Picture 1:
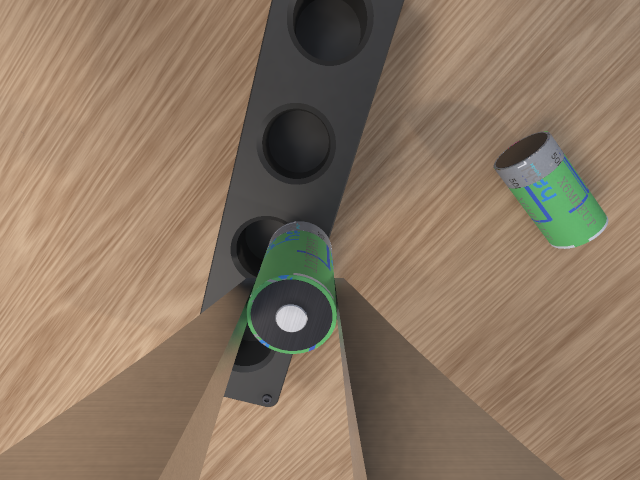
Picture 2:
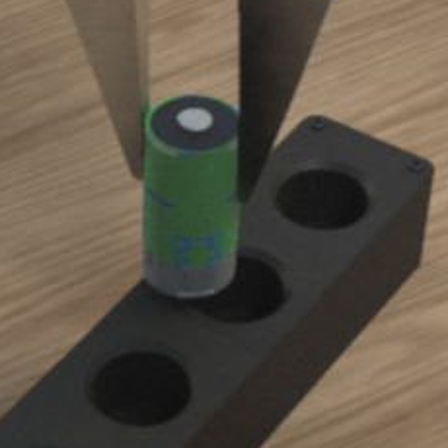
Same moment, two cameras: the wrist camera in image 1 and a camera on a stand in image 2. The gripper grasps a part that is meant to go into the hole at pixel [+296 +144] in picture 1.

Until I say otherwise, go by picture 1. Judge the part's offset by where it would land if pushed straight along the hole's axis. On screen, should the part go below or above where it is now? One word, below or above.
above
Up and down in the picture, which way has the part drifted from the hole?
Down
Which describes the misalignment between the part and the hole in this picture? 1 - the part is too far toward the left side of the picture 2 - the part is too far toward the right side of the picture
2
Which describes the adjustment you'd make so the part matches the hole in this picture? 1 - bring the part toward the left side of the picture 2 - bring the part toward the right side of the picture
1
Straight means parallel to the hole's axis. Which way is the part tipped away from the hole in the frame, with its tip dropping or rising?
rising
